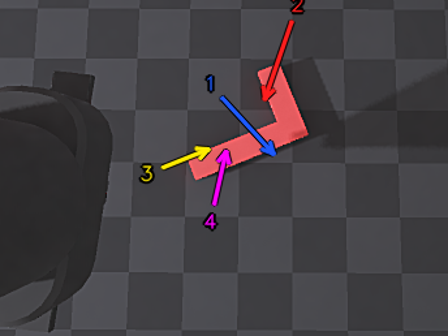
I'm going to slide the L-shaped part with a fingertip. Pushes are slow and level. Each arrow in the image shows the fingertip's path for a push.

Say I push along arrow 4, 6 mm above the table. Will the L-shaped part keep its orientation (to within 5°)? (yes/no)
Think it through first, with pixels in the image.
The push goes from [214, 204] to [226, 151].
In the image, it goes mostly up.
The center of mass is at [257, 129].
The push's line passes left of the center of mass.
Pushing up, left of the center of mass, turns it clockwise.
Answer: no
